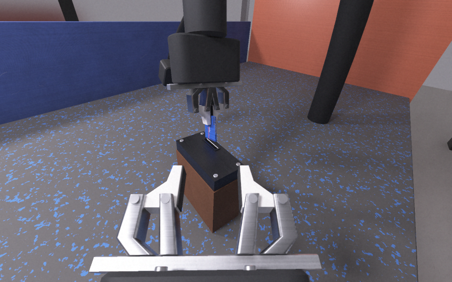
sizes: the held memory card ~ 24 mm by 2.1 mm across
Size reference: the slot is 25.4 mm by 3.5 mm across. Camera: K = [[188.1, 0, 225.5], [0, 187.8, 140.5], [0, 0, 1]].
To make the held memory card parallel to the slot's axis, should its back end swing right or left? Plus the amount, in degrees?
right, 3 deg

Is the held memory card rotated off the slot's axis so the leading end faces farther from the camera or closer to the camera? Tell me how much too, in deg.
closer, 16 deg

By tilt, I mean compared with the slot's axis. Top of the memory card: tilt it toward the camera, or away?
Toward

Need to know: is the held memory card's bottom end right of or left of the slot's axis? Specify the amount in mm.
0 mm
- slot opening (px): (211, 143)
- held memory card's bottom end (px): (210, 139)
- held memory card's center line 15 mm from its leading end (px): (210, 128)
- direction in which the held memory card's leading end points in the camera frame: [0.01, 0.94, 0.34]
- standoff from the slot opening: 3 mm
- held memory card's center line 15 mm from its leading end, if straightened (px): (211, 129)
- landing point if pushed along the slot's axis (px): (210, 141)
